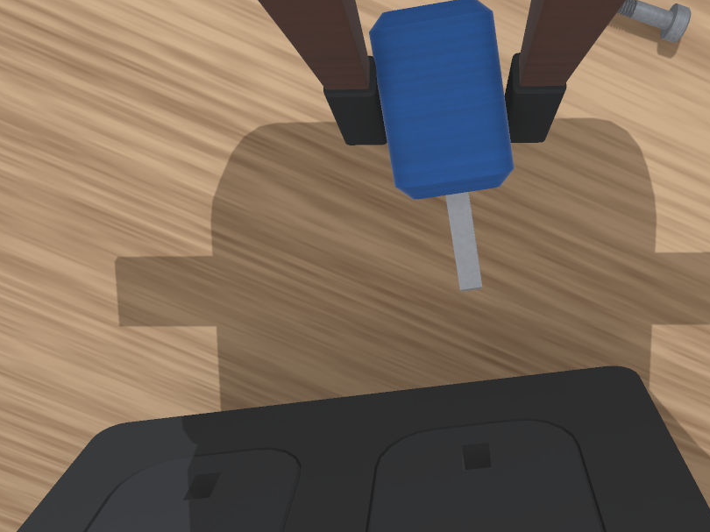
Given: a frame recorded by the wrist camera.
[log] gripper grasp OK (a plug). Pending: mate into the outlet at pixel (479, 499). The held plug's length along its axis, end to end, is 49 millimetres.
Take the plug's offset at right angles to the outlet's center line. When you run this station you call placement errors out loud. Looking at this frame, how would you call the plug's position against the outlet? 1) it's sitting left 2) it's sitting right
2
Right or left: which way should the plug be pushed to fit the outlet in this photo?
It should be pushed to the left.
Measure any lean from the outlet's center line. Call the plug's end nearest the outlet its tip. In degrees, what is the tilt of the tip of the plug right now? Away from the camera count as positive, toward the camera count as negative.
-4°
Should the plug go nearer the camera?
Yes
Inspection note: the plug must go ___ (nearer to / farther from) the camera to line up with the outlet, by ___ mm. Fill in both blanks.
Nearer to, 43.6 mm
